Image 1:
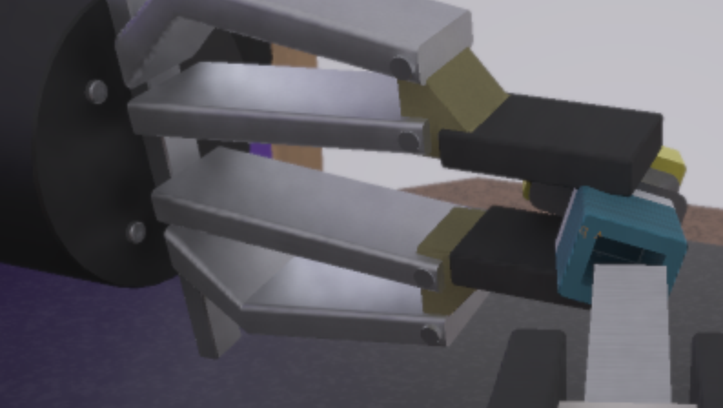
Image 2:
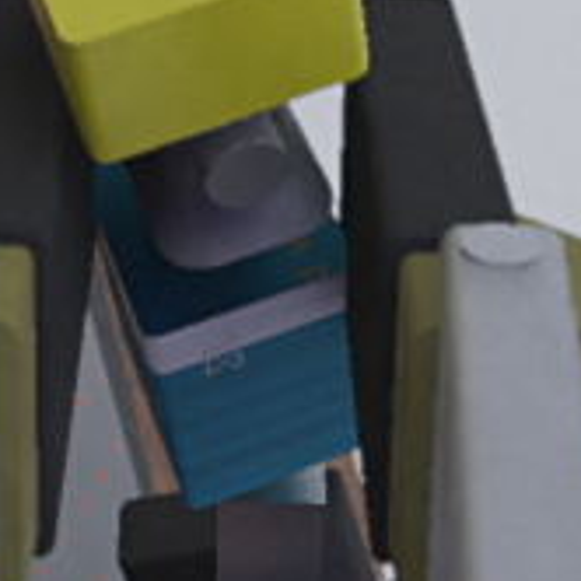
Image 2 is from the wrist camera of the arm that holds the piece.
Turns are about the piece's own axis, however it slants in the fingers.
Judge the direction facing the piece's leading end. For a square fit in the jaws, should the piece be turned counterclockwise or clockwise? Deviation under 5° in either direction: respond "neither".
counterclockwise

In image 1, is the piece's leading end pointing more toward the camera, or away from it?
toward

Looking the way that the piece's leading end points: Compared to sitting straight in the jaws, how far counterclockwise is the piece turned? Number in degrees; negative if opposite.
19
